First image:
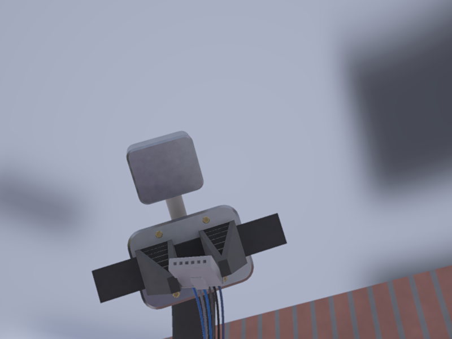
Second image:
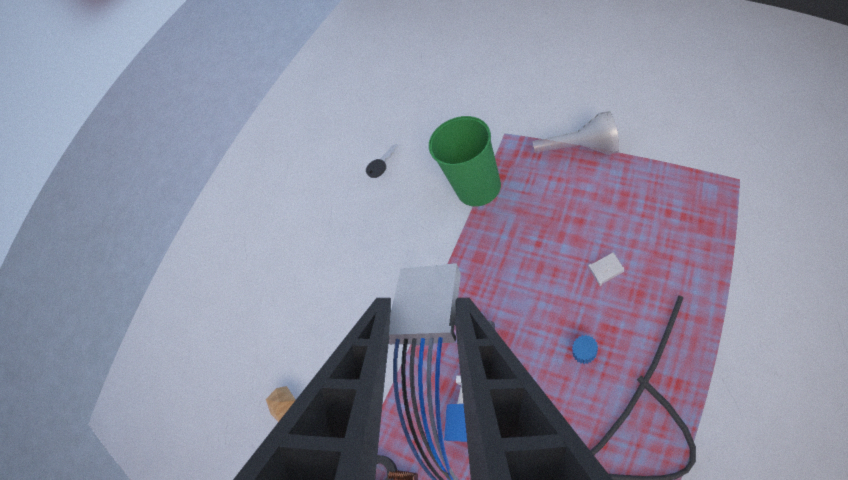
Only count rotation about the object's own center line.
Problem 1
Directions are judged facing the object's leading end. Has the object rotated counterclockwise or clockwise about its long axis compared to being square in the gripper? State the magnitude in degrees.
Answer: Clockwise, 18°
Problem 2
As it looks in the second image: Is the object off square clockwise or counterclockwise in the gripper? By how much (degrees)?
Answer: Counterclockwise, 18°
